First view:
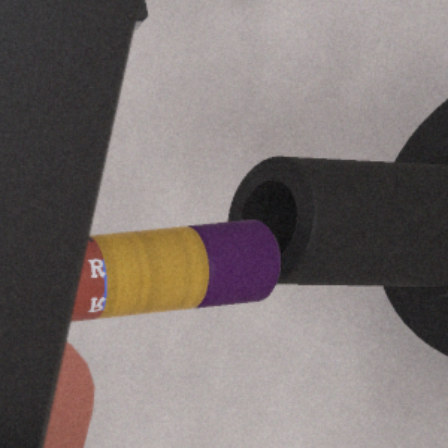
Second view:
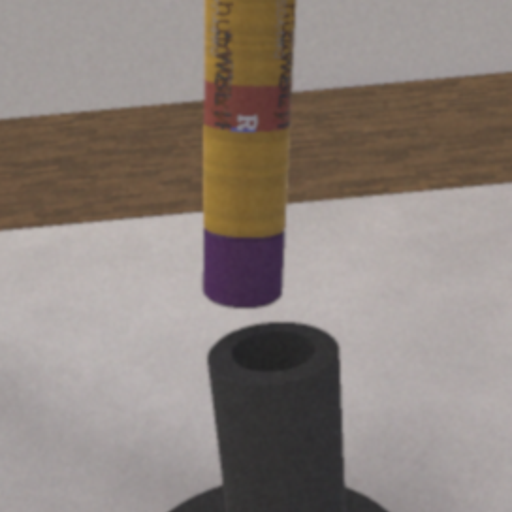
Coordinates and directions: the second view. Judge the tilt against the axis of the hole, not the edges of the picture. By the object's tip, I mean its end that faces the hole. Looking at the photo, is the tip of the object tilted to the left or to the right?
To the left.
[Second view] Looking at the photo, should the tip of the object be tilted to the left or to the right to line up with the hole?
To the right.
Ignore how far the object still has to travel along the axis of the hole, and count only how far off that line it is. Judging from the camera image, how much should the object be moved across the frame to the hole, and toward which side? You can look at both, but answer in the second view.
5 mm toward the right
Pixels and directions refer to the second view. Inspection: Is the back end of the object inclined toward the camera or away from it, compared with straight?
The back end is inclined 5° away from the camera.
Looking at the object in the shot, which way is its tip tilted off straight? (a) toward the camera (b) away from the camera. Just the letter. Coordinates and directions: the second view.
a
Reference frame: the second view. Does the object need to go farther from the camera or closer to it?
Closer to the camera, by 10 mm.
